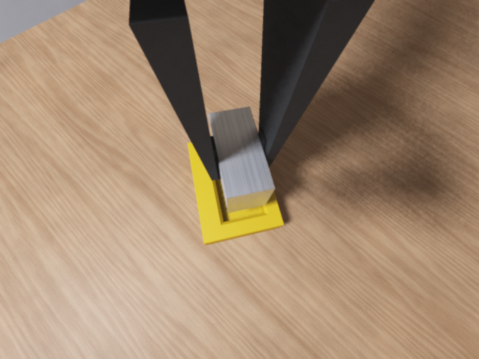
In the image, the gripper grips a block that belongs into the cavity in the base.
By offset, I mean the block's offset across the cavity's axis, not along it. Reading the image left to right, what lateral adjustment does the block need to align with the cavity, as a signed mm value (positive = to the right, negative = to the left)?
-1.3 mm
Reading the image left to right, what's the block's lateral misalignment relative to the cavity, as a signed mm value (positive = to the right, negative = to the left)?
+1.3 mm
